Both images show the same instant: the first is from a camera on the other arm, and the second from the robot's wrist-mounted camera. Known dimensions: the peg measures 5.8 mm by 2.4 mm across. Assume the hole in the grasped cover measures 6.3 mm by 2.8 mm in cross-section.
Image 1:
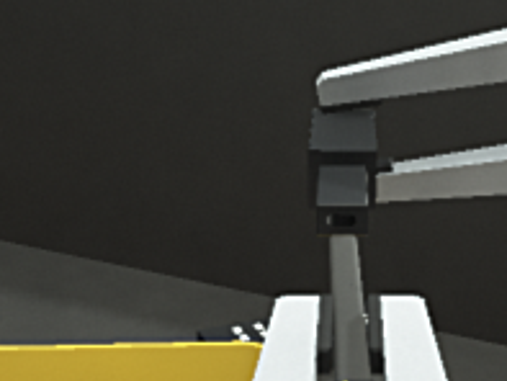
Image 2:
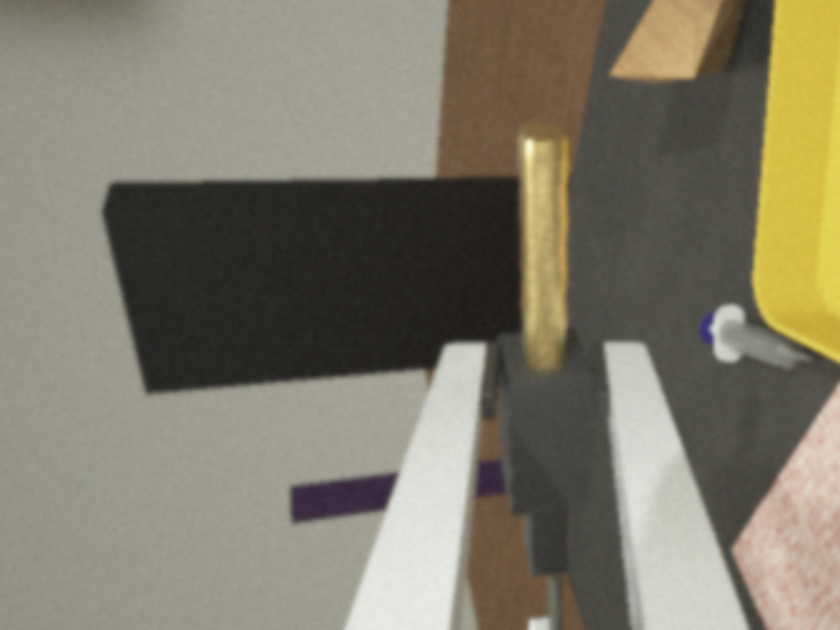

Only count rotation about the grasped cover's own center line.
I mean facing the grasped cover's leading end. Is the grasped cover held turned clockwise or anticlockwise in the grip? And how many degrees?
clockwise, 10°
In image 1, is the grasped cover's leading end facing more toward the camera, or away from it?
toward
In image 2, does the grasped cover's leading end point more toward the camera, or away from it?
away
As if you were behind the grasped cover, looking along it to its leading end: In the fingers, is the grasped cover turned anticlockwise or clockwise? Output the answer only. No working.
anticlockwise
